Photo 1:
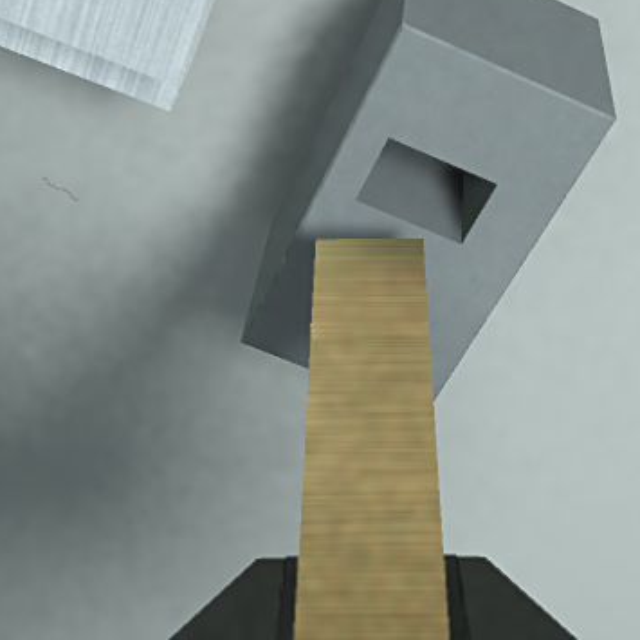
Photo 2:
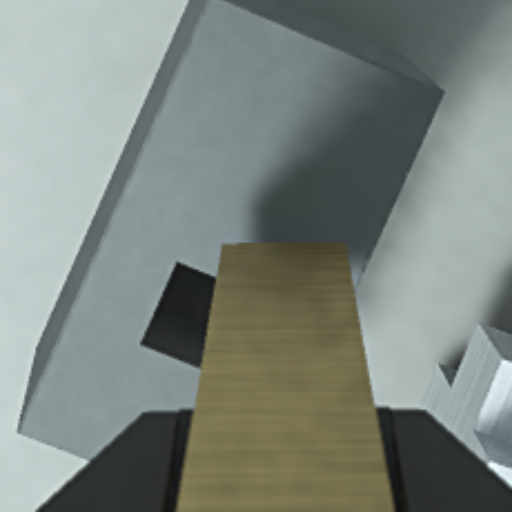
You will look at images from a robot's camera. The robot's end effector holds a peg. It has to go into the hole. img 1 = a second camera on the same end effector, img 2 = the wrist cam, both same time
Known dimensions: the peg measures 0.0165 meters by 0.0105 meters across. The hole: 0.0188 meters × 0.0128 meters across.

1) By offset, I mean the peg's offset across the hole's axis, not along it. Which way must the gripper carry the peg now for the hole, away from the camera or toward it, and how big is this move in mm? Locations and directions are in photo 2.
Away from the camera, 7.1 mm.

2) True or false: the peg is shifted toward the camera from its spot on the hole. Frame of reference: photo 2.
True

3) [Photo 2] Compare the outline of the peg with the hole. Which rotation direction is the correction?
Clockwise

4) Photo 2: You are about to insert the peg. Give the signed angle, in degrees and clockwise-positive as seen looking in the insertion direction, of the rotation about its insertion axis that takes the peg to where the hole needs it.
+24°

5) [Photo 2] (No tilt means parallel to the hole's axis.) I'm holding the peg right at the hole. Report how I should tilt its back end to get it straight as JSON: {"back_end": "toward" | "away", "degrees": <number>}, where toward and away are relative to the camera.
{"back_end": "away", "degrees": 3}

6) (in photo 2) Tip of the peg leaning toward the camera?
No

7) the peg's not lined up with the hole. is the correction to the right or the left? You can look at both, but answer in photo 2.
to the left

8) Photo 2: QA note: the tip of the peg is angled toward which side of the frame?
Right

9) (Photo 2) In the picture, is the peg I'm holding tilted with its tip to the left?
No
